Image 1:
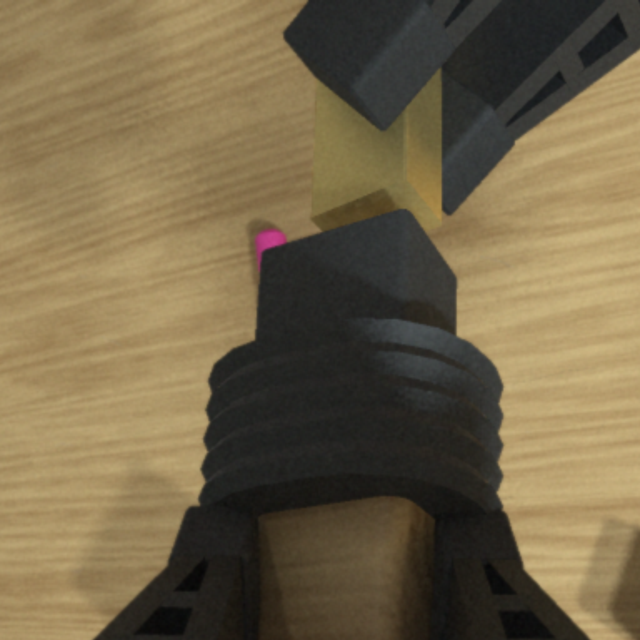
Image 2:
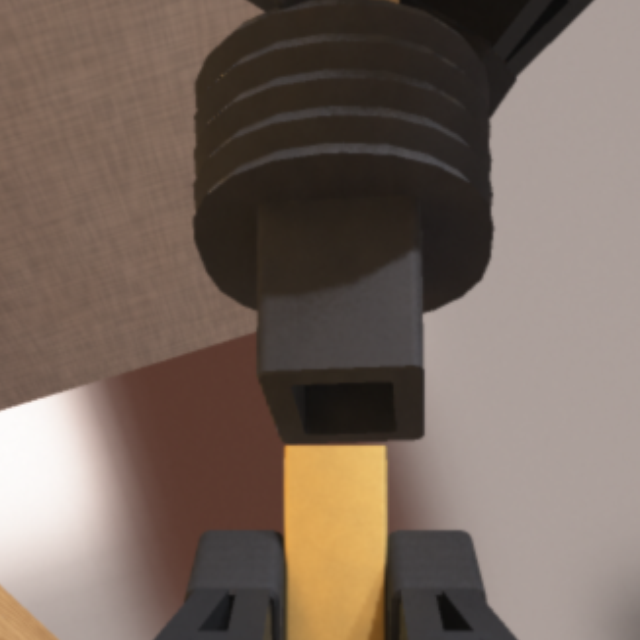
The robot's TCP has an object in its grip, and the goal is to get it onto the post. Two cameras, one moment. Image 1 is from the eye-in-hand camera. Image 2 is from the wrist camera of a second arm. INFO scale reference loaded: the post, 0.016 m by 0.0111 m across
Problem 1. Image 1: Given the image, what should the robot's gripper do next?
Roll the object 4° anticlockwise, as seen from its back end. Move the object 2.2 mm to the right. Then guide it straight on.
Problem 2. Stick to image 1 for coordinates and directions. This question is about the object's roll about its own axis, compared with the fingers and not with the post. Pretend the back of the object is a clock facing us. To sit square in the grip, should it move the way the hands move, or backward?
It should move the way the hands move, 28°.
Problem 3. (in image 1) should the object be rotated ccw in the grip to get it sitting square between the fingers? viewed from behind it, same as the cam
no
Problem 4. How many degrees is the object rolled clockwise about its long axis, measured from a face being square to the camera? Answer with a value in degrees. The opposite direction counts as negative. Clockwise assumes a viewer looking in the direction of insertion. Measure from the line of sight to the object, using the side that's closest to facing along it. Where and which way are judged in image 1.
-29
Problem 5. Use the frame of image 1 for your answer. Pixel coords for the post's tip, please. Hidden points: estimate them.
(376, 221)
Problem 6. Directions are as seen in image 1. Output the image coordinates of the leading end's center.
(360, 265)
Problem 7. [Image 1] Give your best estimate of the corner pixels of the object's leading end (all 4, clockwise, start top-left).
(257, 249), (407, 204), (460, 279), (321, 314)
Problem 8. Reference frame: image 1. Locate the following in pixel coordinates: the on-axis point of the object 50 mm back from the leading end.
(345, 604)
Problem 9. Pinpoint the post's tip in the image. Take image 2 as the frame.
(335, 467)
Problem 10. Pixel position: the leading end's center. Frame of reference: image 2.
(346, 410)
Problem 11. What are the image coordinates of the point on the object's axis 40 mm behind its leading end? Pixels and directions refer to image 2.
(343, 98)
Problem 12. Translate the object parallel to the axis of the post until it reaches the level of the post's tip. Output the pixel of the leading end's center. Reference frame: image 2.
(346, 471)
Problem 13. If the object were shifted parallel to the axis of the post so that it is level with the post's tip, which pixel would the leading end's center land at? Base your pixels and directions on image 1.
(361, 220)
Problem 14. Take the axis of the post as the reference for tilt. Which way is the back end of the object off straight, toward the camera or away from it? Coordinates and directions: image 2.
Away from the camera, by 2°.
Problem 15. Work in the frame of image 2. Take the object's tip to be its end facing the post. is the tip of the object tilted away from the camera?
no
